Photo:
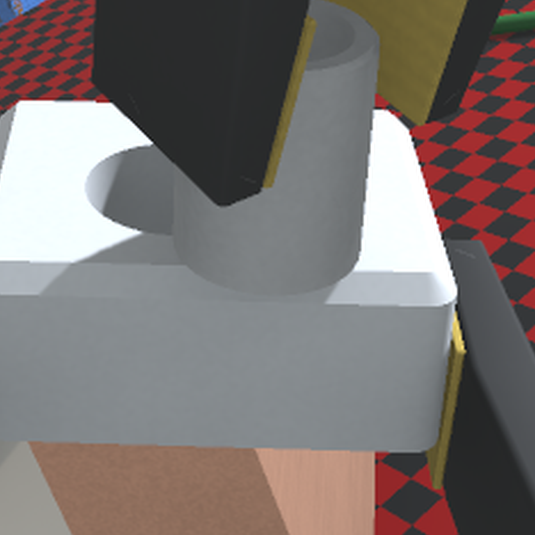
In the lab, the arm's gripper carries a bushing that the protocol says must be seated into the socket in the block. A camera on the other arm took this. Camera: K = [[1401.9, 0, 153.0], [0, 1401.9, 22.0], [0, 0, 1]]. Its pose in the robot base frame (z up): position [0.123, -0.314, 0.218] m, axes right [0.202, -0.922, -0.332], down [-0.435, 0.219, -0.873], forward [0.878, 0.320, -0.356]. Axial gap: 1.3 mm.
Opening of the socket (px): (173, 186)
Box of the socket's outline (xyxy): [85, 143, 262, 235]
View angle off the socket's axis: 59.3°
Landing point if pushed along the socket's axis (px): (265, 254)
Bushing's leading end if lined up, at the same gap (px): (174, 174)
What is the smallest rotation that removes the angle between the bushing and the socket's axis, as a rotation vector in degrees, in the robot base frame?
[0, 0, 0]
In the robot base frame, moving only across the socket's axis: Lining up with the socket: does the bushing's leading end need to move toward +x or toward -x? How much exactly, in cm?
+x, 0.9 cm
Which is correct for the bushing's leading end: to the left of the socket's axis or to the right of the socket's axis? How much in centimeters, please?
Right, 0.8 cm
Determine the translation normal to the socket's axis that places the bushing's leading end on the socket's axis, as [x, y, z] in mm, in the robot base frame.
[8.8, 8.8, 2.9]
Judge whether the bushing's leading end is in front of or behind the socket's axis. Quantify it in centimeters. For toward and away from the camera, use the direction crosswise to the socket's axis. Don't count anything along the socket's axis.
In front, 1.0 cm
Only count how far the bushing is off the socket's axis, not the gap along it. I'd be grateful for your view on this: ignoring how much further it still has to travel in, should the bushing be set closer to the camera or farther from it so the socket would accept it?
farther
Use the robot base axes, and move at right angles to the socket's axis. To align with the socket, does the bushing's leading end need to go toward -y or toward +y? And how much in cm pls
+y, 0.9 cm
